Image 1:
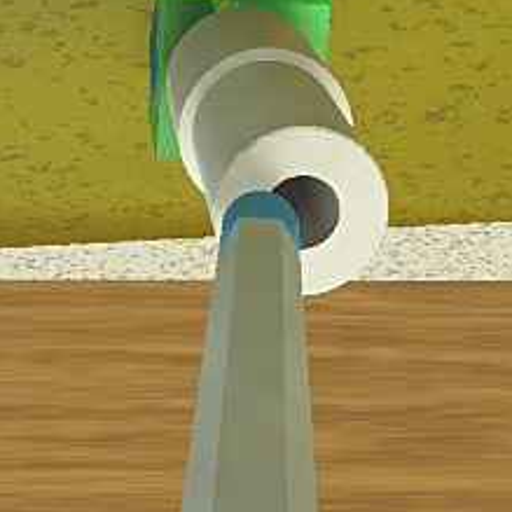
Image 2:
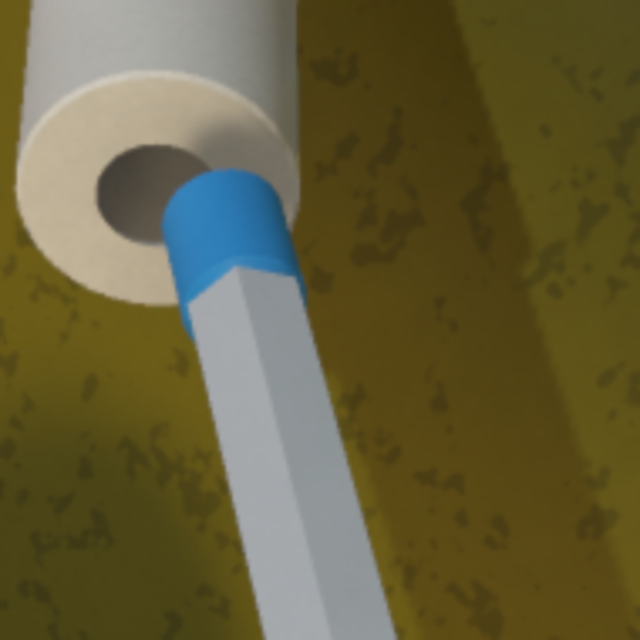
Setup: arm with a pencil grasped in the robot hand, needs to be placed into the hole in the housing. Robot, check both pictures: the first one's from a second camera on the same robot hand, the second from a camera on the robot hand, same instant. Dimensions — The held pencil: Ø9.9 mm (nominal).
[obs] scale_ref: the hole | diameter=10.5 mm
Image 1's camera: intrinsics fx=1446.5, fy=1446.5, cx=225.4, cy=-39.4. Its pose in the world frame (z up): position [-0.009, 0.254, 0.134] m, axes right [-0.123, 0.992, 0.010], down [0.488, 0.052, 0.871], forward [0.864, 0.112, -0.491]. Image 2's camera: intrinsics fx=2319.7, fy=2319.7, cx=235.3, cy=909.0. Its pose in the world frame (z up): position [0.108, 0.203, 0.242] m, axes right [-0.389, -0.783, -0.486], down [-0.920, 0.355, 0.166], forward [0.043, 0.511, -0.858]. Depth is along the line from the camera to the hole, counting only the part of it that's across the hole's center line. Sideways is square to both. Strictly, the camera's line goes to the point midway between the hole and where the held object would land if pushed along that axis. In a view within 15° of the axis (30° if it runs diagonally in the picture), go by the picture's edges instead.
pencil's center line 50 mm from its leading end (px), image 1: [255, 360]
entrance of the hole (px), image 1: [302, 212]
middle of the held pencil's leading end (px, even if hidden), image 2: [220, 213]
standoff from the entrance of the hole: 7.0 mm
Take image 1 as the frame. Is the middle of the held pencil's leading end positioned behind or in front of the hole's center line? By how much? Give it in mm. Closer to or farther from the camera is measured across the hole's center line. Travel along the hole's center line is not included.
in front, 3.2 mm
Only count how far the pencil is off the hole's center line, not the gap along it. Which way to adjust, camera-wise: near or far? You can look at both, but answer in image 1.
Far.
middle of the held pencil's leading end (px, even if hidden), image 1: [260, 226]
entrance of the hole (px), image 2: [157, 196]
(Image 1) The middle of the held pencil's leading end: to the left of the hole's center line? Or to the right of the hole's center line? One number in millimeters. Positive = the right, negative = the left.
-5.8
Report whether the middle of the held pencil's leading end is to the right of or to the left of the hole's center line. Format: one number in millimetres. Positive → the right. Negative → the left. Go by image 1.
-5.8
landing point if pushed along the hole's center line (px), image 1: [253, 208]
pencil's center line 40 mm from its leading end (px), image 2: [310, 564]
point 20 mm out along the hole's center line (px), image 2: [152, 359]
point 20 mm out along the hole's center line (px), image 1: [327, 268]
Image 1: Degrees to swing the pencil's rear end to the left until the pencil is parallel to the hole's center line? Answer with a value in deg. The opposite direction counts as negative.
-5
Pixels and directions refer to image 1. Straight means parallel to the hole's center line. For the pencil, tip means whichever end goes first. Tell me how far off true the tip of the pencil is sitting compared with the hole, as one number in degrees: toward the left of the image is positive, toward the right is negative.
-5°
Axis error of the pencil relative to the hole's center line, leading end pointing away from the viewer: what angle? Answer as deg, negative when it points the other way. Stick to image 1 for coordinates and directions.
+8
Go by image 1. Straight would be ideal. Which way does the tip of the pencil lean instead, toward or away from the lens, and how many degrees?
Away from the lens, 8°
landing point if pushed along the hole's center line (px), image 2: [221, 158]
